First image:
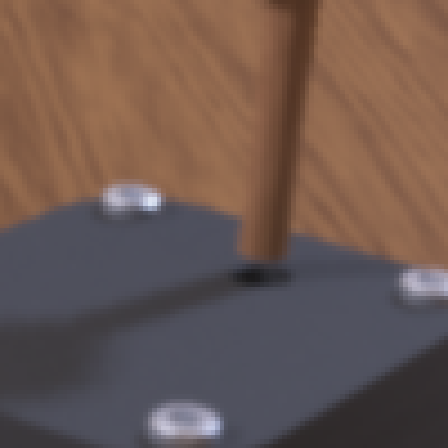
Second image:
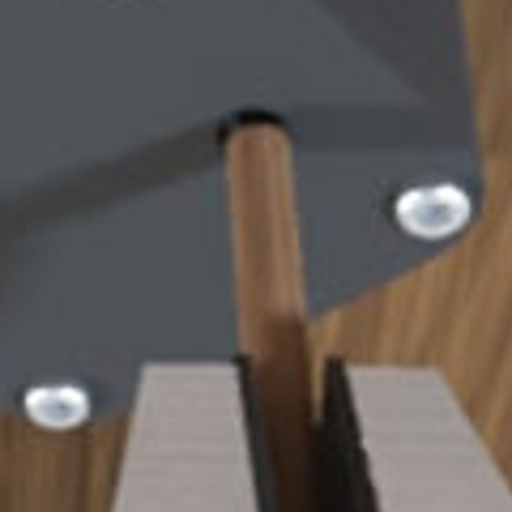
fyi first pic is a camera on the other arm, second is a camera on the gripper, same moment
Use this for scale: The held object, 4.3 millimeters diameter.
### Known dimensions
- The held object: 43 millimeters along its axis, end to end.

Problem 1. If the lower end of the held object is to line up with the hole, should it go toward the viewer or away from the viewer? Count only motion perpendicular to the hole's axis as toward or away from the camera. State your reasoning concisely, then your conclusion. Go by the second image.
The second image: leading end at [257, 146], hole at [253, 135]
The first image: leading end at [263, 252], hole at [261, 276]
Let g be the gap along the axis, d the offset away from the second image's camera, and s the offset to the right in the second image
s ≈ 0.3 mm
In the second image it looks 0.8 mm out along the axis: 0.71 g + 0.7 d = 0.8
In the first image it looks 2.0 mm out along the axis: 0.93 g - 0.34 d + 0.12 s = 2.0
Solving: g = 1.8 mm, d = -0.7 mm
So: Away

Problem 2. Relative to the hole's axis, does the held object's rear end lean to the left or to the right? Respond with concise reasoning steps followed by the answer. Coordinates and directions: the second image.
Leading end at [257, 146]
20 mm back along its center line: [277, 376]
If it were straight, that would be at [261, 374]
The difference has a component of 15.7 px to the right
At about 15.95 px/mm, that's 15.7 / 15.95 = 1.0 mm
Its rear end leans asin(1.0 / 20) = 3° that way, so its leading end points to the left
So: Right
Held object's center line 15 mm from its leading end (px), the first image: [283, 84]
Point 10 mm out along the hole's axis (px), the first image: [268, 165]
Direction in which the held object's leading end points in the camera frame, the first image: [-0.11, 0.88, 0.46]
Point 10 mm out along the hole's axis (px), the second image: [254, 240]
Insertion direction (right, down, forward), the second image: [0.05, -0.69, 0.73]
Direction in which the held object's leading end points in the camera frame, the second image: [0.00, -0.69, 0.72]
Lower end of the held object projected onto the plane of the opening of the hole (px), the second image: [257, 127]
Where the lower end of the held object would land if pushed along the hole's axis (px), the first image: [261, 272]
